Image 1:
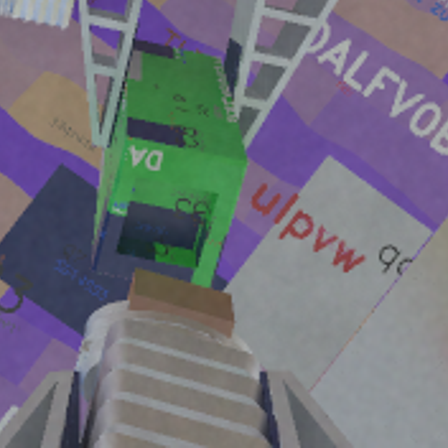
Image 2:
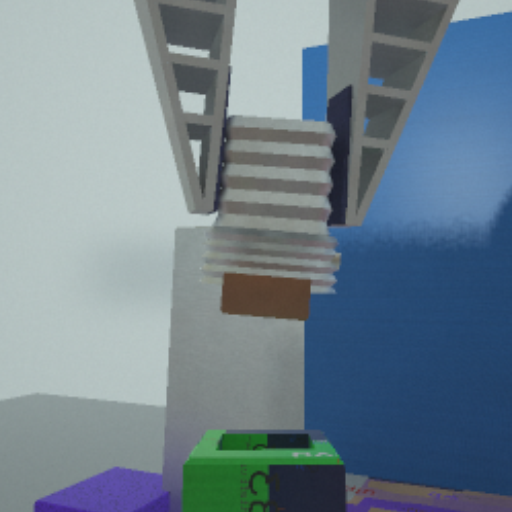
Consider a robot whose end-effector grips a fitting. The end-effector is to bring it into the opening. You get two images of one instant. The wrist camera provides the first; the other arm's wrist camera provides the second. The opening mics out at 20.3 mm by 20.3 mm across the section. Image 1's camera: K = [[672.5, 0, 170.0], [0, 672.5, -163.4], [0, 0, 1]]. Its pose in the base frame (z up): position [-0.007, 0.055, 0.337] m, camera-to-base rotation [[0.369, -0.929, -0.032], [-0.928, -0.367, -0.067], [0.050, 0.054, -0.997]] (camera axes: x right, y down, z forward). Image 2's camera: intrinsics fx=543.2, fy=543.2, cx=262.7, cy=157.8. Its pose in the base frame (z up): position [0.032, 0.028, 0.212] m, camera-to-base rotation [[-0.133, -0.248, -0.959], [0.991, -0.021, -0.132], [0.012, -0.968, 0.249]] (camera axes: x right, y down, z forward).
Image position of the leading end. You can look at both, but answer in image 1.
[170, 326]

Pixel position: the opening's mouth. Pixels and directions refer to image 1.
[166, 223]

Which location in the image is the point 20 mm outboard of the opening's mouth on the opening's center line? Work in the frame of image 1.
[170, 290]

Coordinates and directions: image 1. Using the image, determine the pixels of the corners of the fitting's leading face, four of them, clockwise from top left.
[137, 267], [227, 293], [202, 386], [112, 360]

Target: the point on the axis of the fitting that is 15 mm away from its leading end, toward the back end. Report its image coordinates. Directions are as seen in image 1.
[170, 385]

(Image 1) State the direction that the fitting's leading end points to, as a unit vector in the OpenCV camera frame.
[0.00, 0.04, 1.00]

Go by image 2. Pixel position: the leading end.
[265, 312]

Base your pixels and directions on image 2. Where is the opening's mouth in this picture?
[265, 441]

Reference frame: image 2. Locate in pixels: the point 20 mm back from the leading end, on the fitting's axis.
[271, 228]

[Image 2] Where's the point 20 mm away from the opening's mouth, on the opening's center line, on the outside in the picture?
[265, 344]

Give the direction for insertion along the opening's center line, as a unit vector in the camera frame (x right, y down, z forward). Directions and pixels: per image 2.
[0.00, 0.95, -0.32]

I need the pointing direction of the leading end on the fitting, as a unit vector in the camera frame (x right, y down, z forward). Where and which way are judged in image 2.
[-0.08, 0.98, -0.17]

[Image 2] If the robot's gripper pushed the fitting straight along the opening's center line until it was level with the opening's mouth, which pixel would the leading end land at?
[265, 439]

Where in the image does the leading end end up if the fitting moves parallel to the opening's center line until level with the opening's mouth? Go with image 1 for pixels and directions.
[164, 230]

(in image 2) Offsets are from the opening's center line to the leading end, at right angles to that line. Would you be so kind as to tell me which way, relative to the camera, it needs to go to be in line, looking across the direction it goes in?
Toward the camera

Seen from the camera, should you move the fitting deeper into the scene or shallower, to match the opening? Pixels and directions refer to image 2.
Shallower

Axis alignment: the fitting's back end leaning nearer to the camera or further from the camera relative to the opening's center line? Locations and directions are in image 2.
Nearer

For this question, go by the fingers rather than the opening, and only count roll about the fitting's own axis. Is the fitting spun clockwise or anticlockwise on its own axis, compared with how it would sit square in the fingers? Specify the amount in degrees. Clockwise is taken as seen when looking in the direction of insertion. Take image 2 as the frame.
16° clockwise

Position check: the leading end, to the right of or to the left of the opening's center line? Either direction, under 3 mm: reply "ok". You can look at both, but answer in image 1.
ok
